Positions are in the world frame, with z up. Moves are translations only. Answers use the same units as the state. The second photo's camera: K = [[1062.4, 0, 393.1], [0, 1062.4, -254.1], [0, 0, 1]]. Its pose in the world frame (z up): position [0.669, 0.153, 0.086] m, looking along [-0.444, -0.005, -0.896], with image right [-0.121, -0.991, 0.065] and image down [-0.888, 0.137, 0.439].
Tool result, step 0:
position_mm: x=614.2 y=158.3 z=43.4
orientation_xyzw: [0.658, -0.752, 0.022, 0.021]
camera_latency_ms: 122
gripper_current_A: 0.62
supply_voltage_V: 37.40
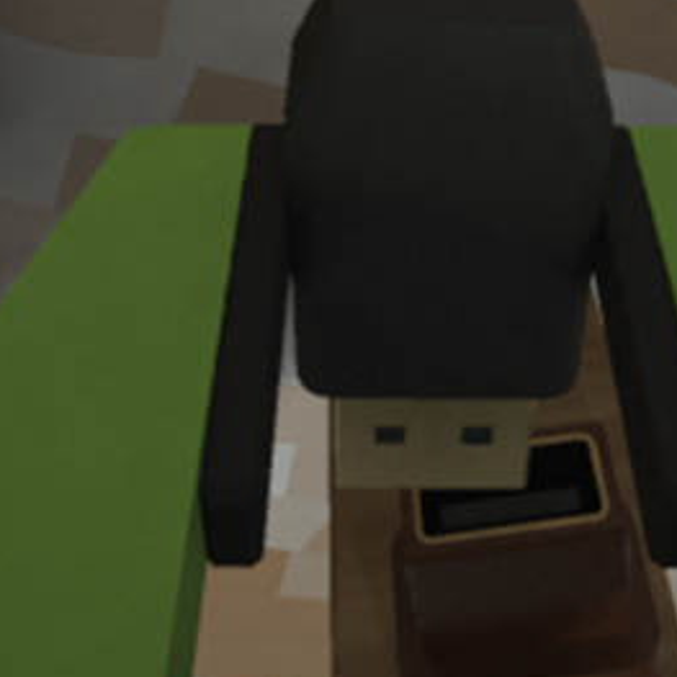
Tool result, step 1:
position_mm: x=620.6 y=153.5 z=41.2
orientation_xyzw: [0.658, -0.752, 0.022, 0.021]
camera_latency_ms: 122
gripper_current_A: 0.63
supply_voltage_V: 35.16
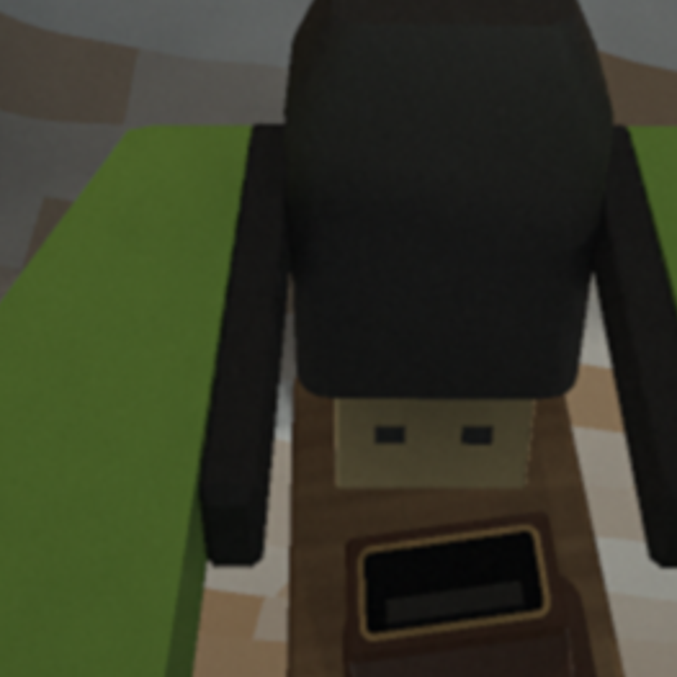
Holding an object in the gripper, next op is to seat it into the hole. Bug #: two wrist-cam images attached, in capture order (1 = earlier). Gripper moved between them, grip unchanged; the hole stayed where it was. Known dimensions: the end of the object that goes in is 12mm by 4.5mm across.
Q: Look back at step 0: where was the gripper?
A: x=614.2 y=158.3 z=43.4

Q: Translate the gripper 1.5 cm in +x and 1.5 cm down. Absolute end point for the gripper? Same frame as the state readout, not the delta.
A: x=635.6 y=153.5 z=26.2

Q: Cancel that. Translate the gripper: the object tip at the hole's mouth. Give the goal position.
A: x=605.6 y=153.5 z=41.4
